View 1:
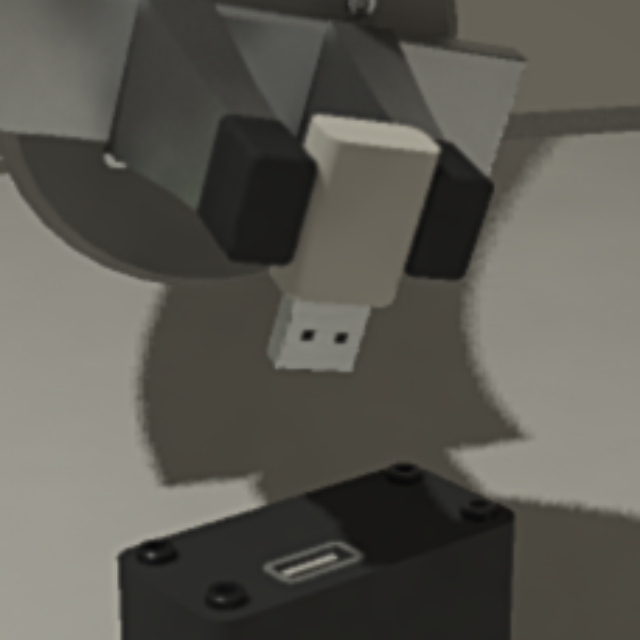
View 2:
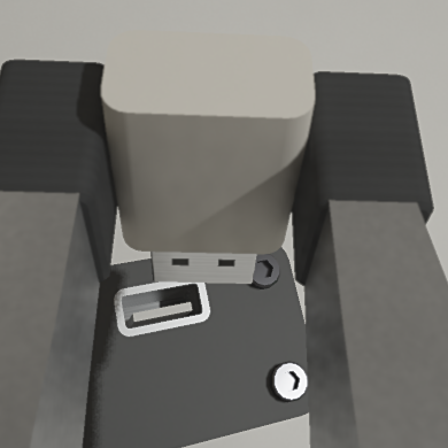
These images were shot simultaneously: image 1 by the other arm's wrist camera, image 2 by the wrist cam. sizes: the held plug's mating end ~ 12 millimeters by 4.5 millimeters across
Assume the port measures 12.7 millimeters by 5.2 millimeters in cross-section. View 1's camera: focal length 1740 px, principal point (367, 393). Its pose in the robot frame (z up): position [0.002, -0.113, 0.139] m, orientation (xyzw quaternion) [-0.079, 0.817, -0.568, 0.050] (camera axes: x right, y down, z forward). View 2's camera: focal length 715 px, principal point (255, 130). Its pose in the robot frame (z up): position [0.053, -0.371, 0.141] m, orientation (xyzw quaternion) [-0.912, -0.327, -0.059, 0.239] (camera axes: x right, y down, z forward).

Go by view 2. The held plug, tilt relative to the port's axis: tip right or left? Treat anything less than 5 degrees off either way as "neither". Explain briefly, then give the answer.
Tip at (203, 266)
30 mm back along its center line: (208, 117)
If it were straight, that would be at (273, 185)
The difference has a component of 62.6 px left
At about 11.13 px/mm, that's 62.6 / 11.13 = 5.6 mm
Its top leans asin(5.6 / 30) = 11° that way, so its tip points right
Answer: right
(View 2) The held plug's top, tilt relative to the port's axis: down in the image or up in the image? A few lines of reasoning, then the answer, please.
Tip at (203, 266)
30 mm back along its center line: (208, 117)
If it were straight, that would be at (273, 185)
The difference has a component of 67.4 px up in the image
At about 10.53 px/mm, that's 67.4 / 10.53 = 6.4 mm
Its top leans asin(6.4 / 30) = 12° that way, so its tip points down in the image
Answer: up
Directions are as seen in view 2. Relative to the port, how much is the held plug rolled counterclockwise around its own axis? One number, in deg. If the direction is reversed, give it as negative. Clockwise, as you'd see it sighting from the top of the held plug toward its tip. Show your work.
Across its tip, its midline runs from (154, 265) to (252, 267)
Matched to the port, that would run from (154, 277) to (250, 256)
So it's rolled about 15° clockwise
Answer: -15
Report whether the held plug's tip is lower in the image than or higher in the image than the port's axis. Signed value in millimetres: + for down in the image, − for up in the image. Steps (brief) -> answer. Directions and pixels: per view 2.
Tip at (203, 266), port at (162, 305)
Gap along the axis ≈ 31.4 mm
Pushed straight in, it lands at (164, 311)
Its miss has a component of 6.2 px down in the image
Scale that way ≈ 6.28 px/mm
Offset = 6.2 / 6.28 = 1.0 mm
Answer: 1.0
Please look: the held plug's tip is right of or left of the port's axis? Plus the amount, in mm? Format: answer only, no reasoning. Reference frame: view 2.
right, 0.3 mm
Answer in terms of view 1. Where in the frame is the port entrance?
(313, 561)
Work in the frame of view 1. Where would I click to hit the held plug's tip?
(308, 363)
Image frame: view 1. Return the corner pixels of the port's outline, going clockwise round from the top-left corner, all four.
(269, 567), (336, 544), (358, 556), (290, 579)
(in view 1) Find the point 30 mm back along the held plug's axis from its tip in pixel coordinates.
(364, 174)
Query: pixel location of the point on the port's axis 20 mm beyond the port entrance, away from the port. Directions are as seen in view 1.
(313, 438)
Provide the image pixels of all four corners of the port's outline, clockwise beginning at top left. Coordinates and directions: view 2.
(120, 296), (197, 282), (203, 313), (126, 329)
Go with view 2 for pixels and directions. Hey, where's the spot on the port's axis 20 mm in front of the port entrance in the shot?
(184, 278)
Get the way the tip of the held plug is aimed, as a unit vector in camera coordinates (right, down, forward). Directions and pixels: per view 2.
[-0.07, 0.60, 0.80]
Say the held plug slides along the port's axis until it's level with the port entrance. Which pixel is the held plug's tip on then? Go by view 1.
(309, 559)
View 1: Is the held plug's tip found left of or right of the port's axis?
left
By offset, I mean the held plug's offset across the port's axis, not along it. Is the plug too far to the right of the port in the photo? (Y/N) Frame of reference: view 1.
N
